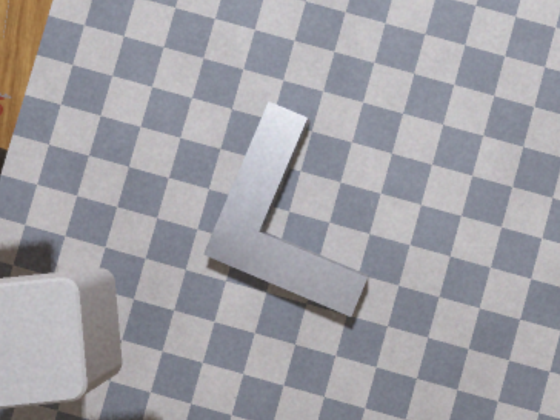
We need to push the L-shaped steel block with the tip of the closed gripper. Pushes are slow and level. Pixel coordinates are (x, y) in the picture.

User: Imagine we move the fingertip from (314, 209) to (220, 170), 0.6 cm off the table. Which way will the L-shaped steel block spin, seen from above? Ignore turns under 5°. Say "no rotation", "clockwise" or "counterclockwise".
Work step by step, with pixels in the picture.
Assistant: In the picture, it goes mostly left.
The center of mass is at (277, 222).
The push's line passes above the center of mass.
Pushing left, above the center of mass, turns it counterclockwise.
Answer: counterclockwise
